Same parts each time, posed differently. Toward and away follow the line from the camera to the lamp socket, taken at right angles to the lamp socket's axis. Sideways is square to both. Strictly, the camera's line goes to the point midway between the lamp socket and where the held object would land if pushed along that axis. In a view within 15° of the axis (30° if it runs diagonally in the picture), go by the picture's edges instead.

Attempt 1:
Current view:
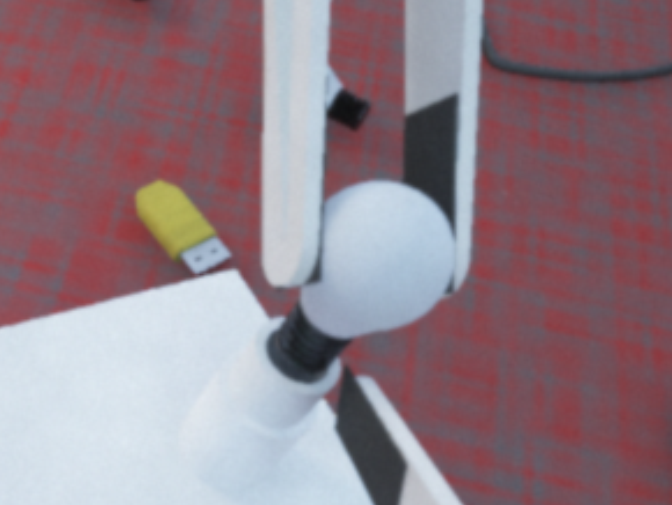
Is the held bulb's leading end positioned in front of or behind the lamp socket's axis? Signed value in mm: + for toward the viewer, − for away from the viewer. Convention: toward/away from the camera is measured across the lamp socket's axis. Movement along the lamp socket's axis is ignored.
0

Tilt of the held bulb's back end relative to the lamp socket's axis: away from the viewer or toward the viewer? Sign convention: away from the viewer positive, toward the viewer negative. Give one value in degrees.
0

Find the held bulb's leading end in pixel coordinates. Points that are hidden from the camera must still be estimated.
(302, 348)

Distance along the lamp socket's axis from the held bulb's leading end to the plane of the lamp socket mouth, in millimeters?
2 mm

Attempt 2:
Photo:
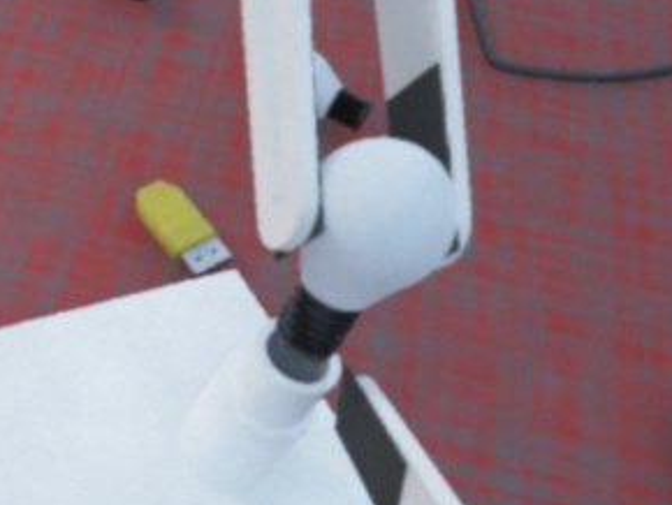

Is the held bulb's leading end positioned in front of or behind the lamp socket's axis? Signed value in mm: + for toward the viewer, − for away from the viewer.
5

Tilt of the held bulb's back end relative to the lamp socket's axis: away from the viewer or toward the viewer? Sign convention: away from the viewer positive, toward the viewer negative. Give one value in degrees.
10

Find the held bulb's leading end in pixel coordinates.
(304, 338)

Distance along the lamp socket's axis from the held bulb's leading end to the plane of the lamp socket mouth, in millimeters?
10 mm
